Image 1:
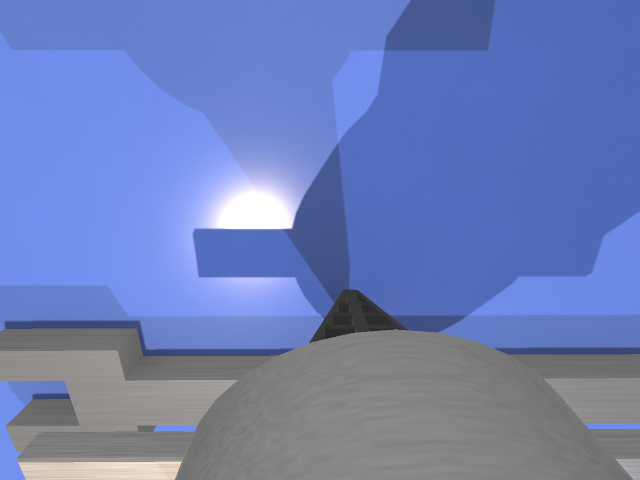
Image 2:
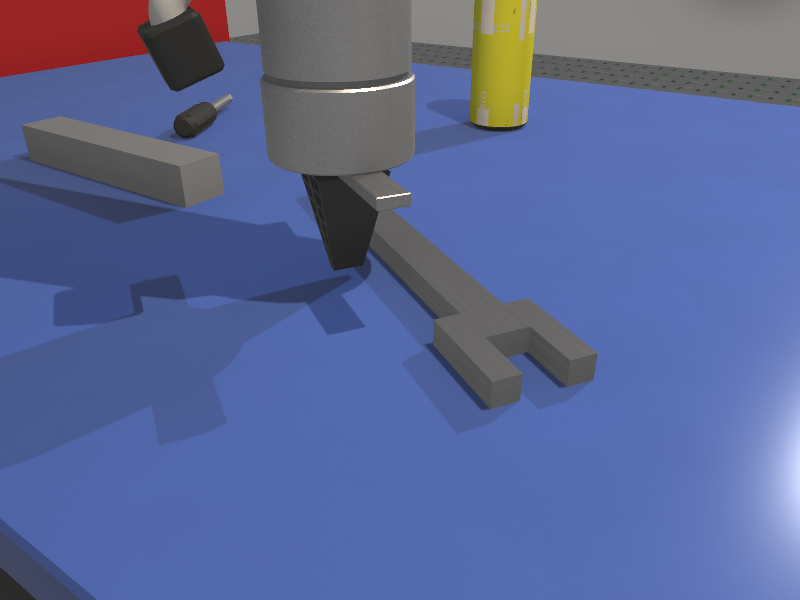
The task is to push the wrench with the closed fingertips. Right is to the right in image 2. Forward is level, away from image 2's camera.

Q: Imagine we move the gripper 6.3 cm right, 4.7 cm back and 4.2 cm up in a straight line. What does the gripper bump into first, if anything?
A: Nothing
